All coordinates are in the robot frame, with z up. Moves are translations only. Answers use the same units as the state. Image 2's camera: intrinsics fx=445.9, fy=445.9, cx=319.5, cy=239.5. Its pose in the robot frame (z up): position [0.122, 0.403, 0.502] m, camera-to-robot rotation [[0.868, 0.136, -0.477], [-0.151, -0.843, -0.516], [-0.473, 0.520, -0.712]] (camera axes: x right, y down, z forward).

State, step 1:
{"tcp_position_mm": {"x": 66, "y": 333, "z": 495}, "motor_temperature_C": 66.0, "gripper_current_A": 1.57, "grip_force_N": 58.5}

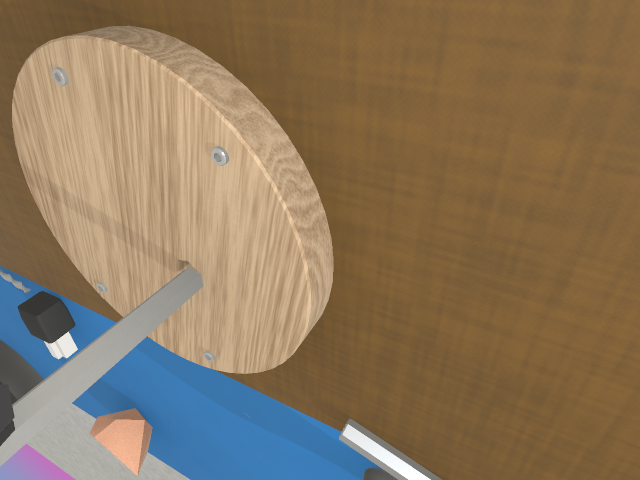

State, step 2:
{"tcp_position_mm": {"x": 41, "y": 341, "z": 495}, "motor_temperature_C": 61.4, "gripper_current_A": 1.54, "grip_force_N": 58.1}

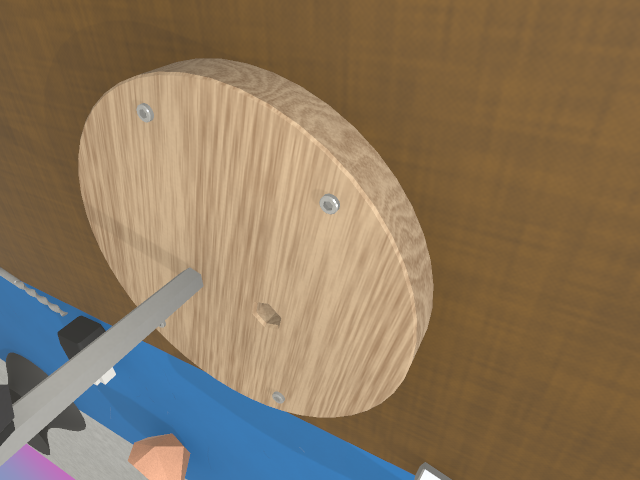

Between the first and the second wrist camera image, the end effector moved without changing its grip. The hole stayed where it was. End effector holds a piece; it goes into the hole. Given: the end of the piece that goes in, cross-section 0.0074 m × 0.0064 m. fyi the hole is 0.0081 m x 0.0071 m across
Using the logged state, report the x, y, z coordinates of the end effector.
{"x": 41, "y": 341, "z": 495}
